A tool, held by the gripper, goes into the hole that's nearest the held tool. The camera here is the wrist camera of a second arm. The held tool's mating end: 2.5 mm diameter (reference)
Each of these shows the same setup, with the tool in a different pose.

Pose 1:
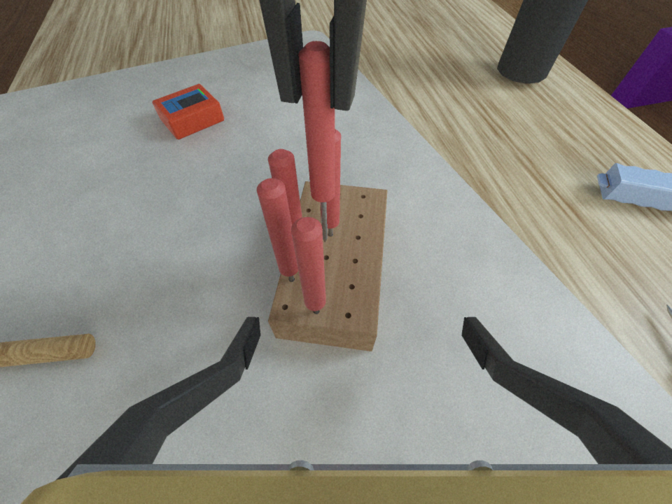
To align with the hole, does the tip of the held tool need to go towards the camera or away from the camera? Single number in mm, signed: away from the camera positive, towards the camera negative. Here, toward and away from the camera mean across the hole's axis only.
0.9
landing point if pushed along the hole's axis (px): x=325, y=258
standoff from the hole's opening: 15.5 mm

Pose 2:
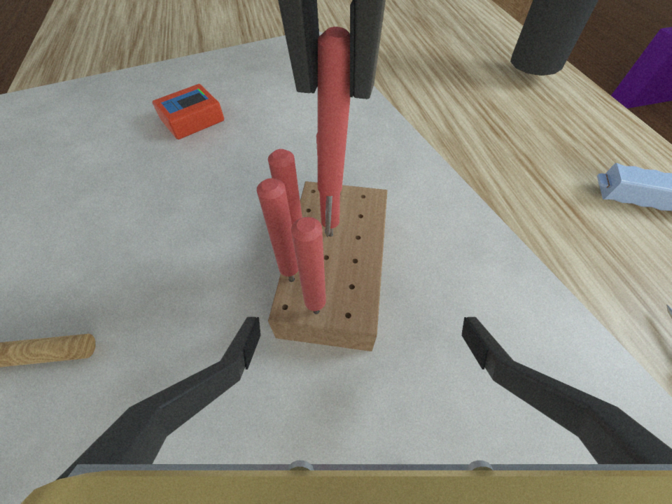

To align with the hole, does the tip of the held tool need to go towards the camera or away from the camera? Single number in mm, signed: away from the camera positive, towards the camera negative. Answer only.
0.6
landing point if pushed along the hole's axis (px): x=328, y=258
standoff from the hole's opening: 19.2 mm

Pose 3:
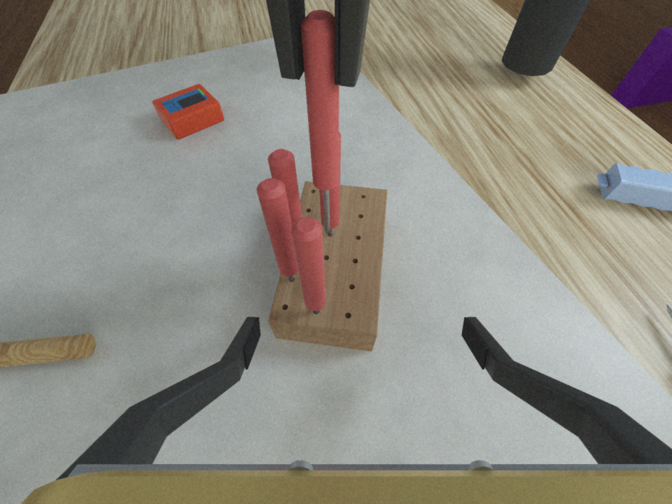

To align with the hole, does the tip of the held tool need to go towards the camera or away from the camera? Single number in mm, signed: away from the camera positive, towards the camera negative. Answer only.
1.4
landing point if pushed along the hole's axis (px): x=328, y=259
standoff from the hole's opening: 22.7 mm

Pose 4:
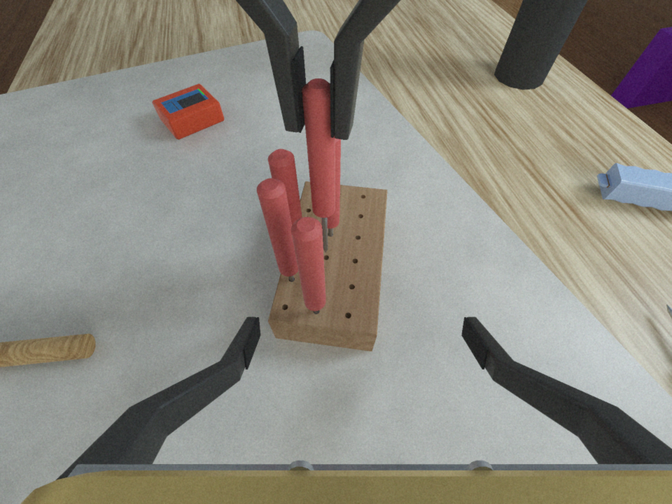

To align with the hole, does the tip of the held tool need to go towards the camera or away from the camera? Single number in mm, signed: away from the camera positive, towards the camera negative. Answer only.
0.1
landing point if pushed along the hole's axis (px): x=326, y=257
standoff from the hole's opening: 5.2 mm

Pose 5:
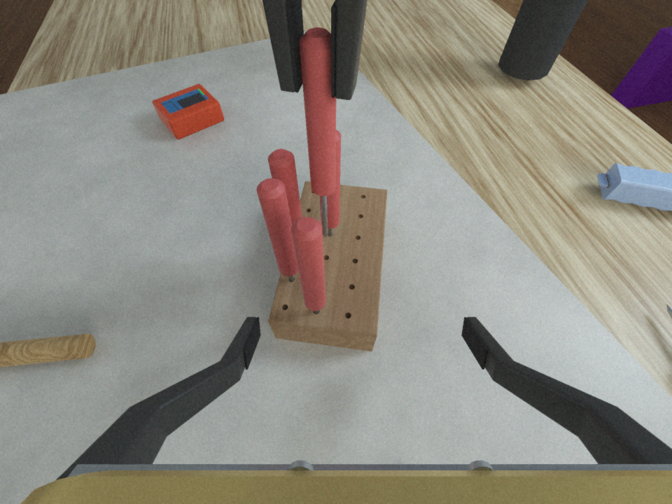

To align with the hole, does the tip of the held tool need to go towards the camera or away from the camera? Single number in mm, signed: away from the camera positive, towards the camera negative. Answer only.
0.2
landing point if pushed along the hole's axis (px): x=326, y=257
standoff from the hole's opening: 18.4 mm

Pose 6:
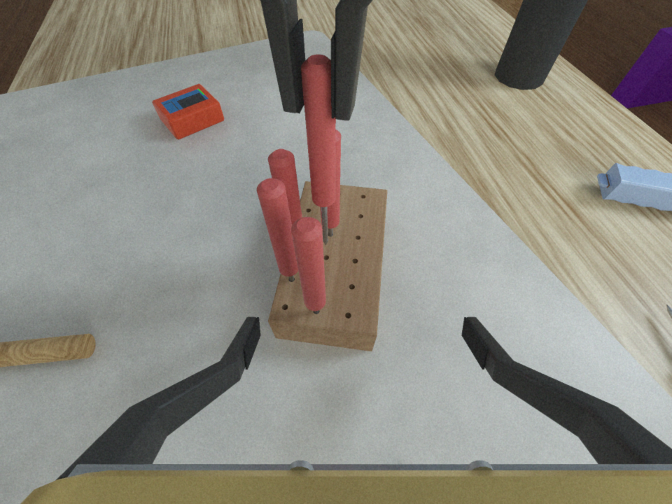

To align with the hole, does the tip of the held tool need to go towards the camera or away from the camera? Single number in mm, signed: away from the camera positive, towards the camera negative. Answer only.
0.0
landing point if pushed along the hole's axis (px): x=326, y=257
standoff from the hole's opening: 11.7 mm

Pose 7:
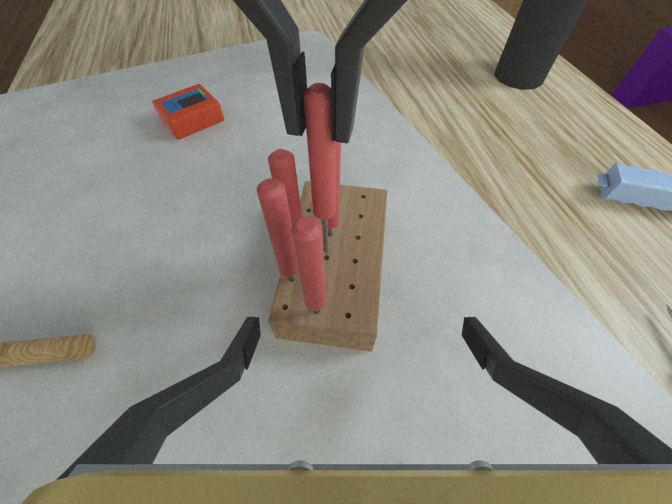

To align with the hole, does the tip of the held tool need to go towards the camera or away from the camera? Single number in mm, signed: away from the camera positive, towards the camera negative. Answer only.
0.0
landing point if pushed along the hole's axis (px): x=326, y=257
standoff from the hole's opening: 3.6 mm
